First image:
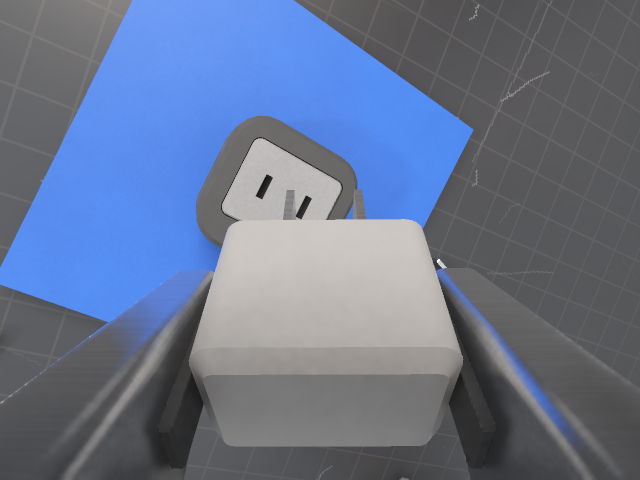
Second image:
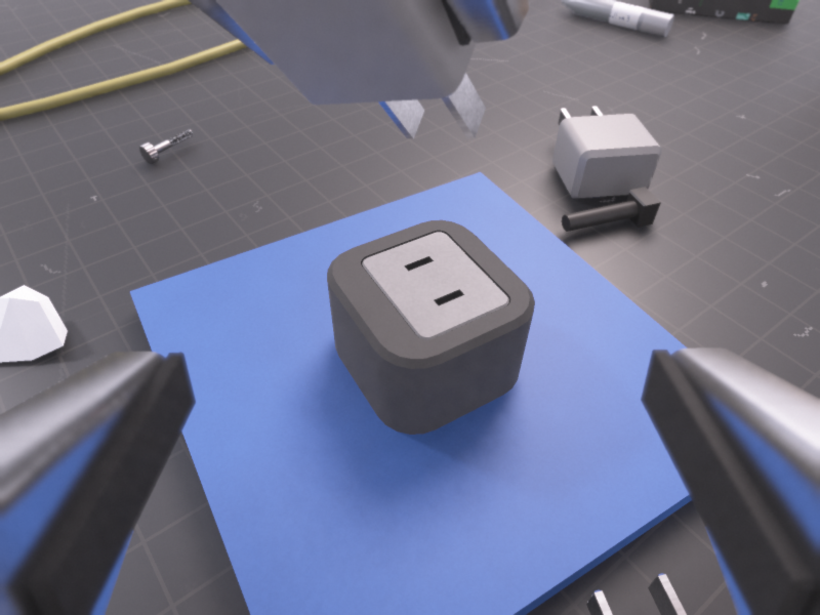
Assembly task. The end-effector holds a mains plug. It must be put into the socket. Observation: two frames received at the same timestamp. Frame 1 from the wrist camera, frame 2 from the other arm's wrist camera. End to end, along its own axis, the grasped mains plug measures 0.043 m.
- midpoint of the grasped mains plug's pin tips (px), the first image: [324, 202]
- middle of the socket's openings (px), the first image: [284, 197]
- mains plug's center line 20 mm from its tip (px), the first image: [324, 274]
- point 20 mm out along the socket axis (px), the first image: [302, 203]
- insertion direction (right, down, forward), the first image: [-0.29, -0.17, 0.94]
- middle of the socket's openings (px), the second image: [433, 280]
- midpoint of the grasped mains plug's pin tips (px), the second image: [446, 125]
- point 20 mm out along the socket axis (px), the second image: [437, 207]
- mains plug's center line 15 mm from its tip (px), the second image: [406, 67]
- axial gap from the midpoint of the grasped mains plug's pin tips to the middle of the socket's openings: 0.0373 m
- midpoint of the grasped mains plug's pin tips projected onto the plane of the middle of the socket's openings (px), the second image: [436, 276]
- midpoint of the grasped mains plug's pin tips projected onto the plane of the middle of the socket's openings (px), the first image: [284, 192]
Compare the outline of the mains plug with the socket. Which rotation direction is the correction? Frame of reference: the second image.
Clockwise
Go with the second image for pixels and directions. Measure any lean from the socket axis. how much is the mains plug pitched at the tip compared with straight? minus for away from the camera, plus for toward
-21°
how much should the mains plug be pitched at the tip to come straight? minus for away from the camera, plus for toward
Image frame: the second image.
+21°
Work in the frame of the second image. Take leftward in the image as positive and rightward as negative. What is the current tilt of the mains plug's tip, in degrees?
-27°
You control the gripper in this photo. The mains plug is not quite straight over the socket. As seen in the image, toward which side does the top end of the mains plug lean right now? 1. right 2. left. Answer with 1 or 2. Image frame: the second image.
2
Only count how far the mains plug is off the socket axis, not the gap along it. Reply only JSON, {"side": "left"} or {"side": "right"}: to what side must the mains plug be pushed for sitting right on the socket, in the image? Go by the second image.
{"side": "left"}
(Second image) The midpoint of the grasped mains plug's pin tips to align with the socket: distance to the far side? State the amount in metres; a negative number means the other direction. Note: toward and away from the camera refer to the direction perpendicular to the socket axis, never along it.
-0.0013
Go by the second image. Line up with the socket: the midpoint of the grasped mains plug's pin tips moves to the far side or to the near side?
near side
